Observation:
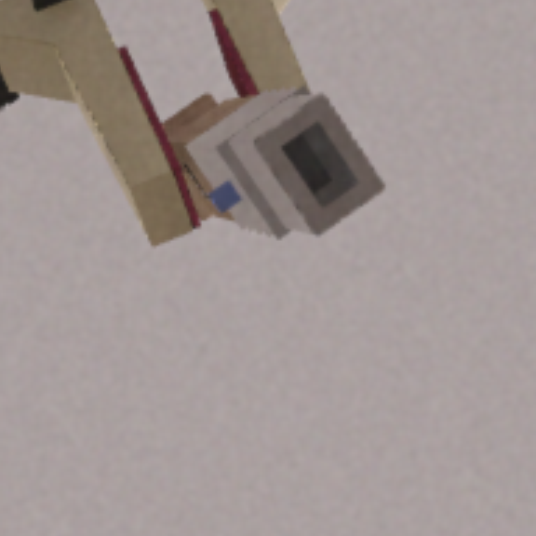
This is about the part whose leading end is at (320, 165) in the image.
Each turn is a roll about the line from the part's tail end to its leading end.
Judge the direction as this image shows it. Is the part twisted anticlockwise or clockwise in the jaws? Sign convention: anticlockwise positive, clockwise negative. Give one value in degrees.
+13
